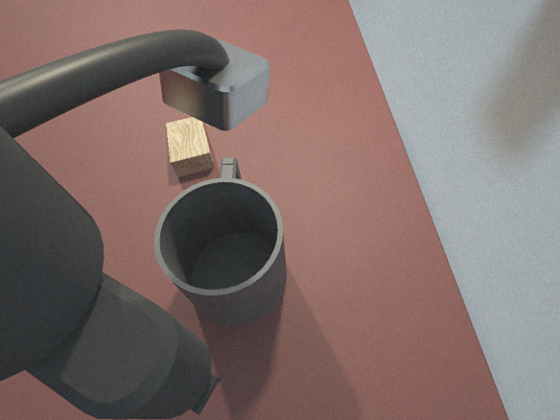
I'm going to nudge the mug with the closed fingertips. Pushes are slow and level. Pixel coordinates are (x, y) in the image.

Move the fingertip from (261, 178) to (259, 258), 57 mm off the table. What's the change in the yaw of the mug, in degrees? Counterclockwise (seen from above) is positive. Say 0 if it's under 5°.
-32
